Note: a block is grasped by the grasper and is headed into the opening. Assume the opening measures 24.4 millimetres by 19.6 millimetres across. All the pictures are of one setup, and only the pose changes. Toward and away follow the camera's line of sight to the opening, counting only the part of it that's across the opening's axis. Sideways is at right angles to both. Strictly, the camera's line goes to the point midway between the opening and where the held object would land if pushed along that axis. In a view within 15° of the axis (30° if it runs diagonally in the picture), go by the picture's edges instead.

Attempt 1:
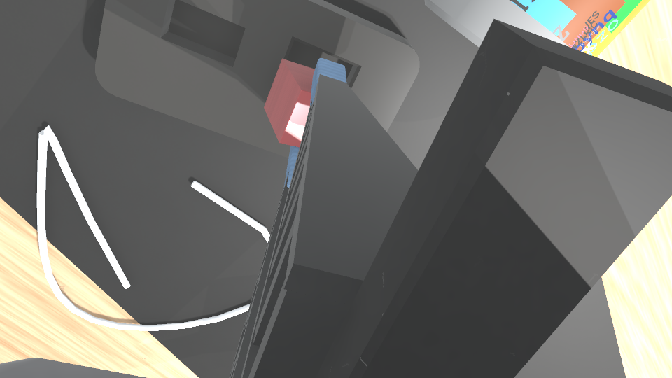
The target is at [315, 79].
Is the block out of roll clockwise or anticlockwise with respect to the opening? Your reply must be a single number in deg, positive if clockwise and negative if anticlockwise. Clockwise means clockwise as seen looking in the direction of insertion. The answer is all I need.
0
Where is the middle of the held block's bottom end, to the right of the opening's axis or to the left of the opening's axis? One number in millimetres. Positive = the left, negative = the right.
+4.6
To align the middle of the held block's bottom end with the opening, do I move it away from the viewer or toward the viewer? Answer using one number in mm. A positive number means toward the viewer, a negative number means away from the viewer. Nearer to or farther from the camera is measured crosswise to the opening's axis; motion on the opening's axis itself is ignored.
+3.1
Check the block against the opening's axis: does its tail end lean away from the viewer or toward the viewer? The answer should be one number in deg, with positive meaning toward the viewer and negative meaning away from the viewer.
-5
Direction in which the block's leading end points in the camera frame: [-0.32, -0.59, 0.75]

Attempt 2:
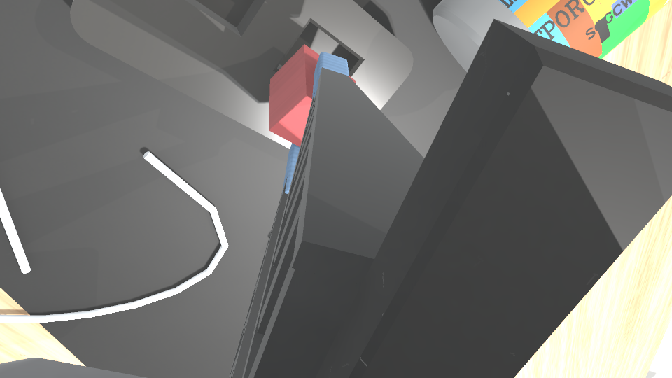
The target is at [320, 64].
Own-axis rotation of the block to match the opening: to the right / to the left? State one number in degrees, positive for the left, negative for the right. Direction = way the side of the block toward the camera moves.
-1
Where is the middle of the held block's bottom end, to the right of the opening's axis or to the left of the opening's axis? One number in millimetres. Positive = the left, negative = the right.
+4.5
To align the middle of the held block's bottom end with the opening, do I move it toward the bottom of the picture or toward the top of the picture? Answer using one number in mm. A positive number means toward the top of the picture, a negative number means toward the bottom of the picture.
+2.3
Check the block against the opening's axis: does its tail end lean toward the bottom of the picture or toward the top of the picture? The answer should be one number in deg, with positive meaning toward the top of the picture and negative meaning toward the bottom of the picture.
-15
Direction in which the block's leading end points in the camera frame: [-0.07, -0.80, 0.59]

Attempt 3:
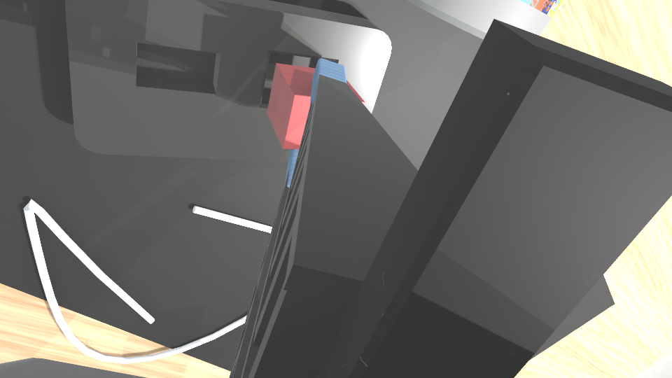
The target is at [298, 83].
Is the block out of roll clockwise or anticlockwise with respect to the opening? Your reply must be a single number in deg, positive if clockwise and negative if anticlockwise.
0
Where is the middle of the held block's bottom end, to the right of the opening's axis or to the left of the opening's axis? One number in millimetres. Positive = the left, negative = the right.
+0.2
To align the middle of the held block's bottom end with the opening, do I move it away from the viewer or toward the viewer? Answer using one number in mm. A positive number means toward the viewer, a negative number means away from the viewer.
+0.1
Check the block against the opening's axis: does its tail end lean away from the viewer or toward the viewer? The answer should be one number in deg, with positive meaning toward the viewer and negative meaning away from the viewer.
0
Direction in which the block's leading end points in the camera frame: [-0.32, -0.58, 0.75]

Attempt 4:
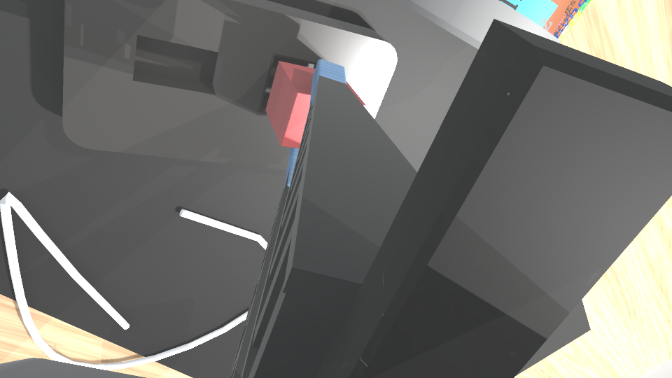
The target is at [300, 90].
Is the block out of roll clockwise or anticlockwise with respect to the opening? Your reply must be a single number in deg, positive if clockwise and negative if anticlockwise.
0
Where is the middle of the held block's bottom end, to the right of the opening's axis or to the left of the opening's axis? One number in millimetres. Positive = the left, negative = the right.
-0.3
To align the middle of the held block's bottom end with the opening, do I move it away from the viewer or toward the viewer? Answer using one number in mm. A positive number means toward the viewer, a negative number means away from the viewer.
+0.3
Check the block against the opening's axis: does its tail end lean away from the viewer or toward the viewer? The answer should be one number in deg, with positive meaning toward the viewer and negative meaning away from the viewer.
0
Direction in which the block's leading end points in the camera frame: [-0.32, -0.59, 0.75]

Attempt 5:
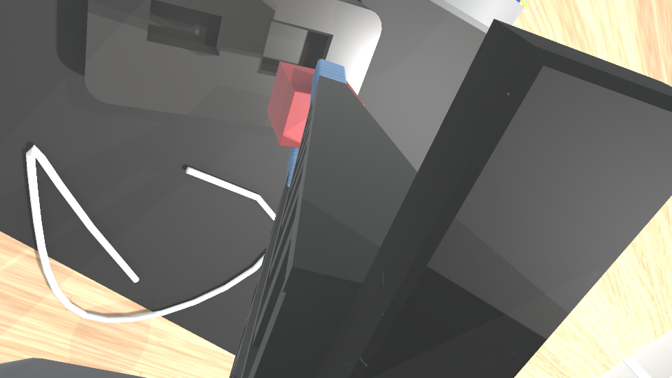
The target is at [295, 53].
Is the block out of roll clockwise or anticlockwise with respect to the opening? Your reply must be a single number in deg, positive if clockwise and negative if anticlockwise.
-1
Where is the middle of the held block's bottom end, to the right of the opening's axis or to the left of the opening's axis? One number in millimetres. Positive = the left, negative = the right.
+4.0
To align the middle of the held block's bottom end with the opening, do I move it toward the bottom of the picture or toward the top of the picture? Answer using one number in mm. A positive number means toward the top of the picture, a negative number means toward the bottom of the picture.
+3.4
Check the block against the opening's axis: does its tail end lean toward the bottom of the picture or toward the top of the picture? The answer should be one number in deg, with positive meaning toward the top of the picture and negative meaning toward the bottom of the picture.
+2
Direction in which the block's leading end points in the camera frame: [-0.27, -0.57, 0.77]

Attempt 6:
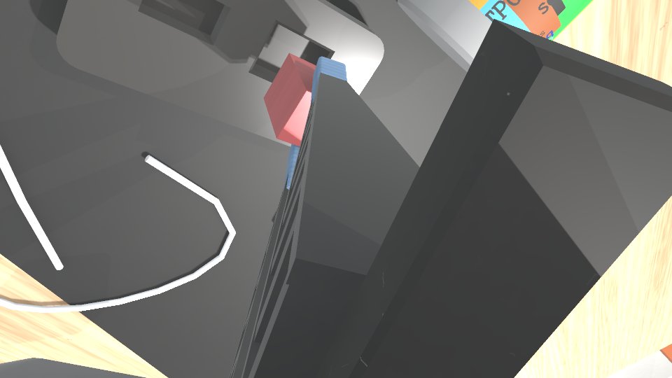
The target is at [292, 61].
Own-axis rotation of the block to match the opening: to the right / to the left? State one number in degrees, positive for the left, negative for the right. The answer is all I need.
-1
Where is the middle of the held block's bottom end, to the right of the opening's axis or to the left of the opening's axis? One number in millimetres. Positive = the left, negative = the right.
+0.9
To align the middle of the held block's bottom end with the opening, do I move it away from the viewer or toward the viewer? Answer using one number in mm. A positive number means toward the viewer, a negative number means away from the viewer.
+1.8
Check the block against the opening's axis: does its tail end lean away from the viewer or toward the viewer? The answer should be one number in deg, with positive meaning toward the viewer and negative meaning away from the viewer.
-2
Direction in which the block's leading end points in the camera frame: [-0.28, -0.66, 0.70]

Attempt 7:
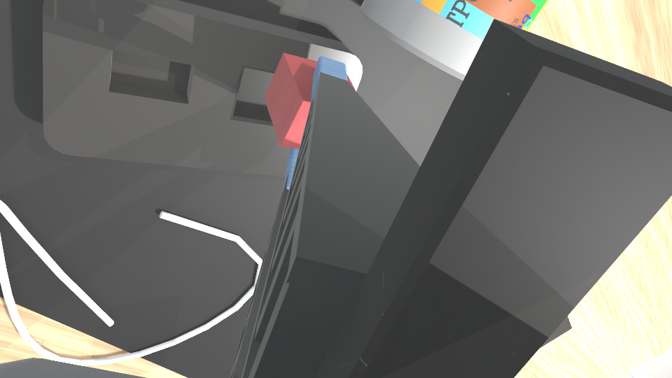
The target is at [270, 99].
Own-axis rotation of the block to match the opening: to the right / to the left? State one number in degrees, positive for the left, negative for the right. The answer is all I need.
+3
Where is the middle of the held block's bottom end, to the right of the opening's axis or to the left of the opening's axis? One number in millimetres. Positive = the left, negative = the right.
-13.6
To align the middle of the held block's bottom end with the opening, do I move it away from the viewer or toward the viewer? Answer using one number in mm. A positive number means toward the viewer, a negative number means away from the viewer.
-5.9
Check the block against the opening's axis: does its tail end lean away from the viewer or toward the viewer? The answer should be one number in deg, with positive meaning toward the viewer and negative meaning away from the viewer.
-12
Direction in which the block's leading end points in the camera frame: [-0.30, -0.75, 0.59]

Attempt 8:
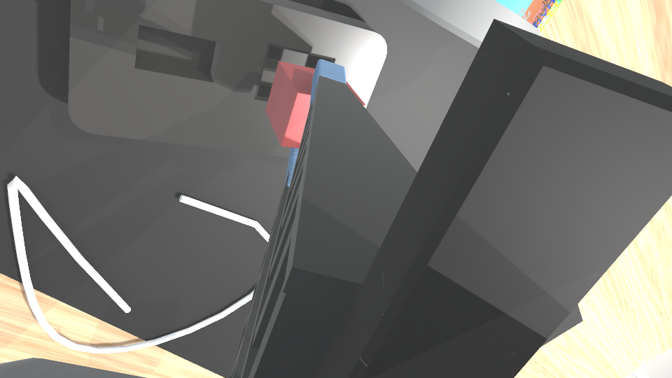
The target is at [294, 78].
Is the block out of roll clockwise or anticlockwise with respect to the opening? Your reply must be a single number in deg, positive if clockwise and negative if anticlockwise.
0
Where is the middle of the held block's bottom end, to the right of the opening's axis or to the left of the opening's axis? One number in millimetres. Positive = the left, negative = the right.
0.0
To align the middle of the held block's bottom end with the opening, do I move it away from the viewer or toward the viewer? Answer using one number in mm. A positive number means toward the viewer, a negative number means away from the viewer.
0.0
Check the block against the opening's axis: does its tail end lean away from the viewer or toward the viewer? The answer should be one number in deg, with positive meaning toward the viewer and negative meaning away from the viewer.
0
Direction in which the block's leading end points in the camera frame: [-0.32, -0.59, 0.75]
